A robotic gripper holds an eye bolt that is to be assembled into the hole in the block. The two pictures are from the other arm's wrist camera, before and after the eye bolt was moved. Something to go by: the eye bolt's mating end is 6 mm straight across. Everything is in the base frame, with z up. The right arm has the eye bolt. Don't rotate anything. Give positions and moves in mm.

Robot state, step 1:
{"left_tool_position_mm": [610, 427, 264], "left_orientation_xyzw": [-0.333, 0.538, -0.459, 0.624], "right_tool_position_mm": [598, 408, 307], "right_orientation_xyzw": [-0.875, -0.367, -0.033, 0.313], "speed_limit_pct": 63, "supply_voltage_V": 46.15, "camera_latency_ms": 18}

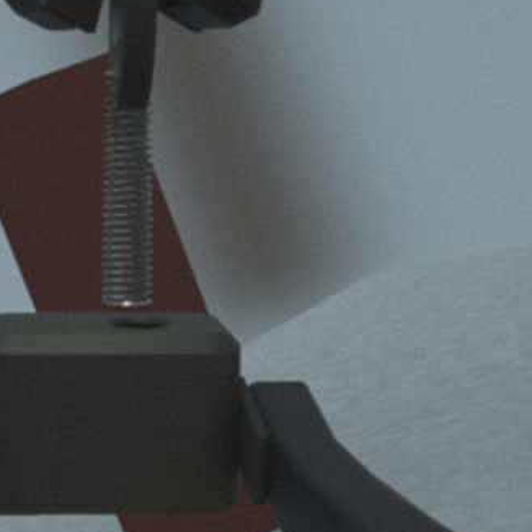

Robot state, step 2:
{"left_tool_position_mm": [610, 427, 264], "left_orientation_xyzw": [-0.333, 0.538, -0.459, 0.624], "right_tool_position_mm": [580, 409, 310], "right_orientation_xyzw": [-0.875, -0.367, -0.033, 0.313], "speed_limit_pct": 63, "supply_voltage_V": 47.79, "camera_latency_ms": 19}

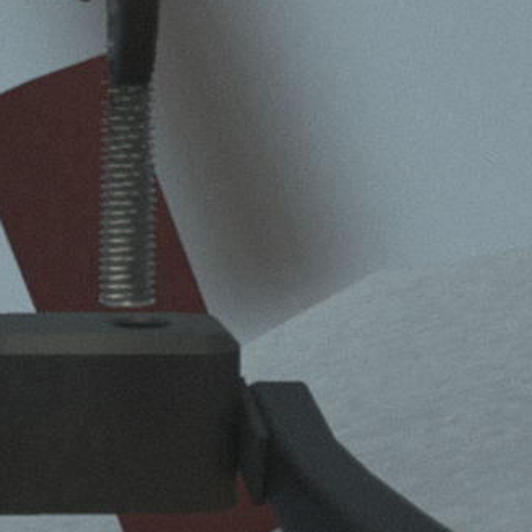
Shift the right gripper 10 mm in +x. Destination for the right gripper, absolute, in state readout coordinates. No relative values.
[590, 409, 310]

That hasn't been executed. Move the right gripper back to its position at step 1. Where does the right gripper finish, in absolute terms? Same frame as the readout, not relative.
[598, 408, 307]
